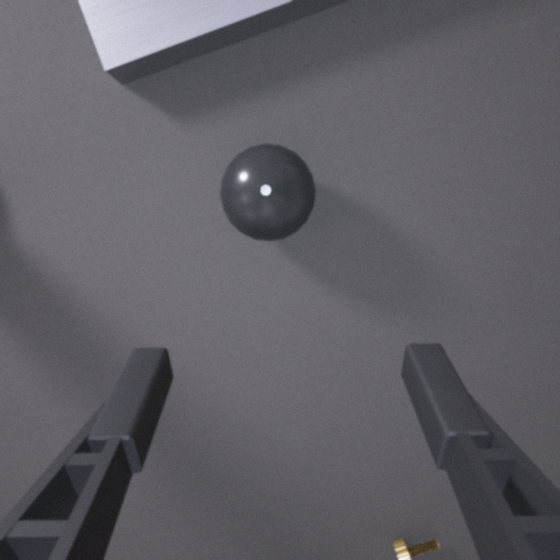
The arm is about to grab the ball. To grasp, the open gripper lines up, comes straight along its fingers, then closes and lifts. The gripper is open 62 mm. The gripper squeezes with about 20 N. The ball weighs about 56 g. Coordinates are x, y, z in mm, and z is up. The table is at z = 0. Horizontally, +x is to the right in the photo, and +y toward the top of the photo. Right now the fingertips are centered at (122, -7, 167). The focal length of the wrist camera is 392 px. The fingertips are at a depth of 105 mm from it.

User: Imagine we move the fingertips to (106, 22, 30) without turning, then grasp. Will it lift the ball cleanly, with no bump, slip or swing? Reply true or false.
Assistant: false
